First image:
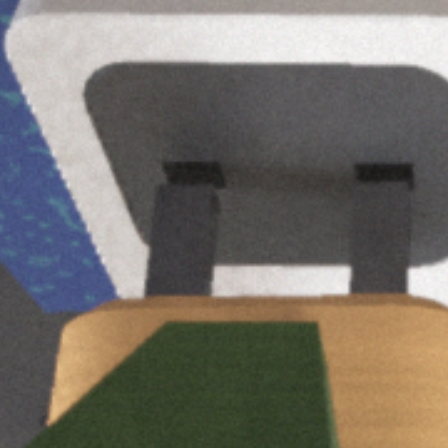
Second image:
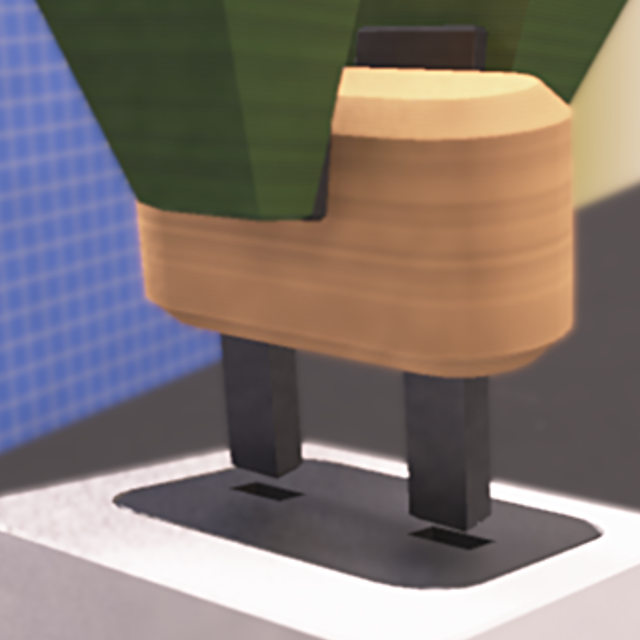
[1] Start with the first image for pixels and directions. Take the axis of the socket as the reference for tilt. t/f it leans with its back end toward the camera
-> false
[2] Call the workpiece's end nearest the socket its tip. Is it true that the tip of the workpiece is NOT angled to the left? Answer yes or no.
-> no
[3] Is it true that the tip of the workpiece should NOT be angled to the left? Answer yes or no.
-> yes
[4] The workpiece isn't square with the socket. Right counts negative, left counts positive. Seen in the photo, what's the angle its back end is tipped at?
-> -5°
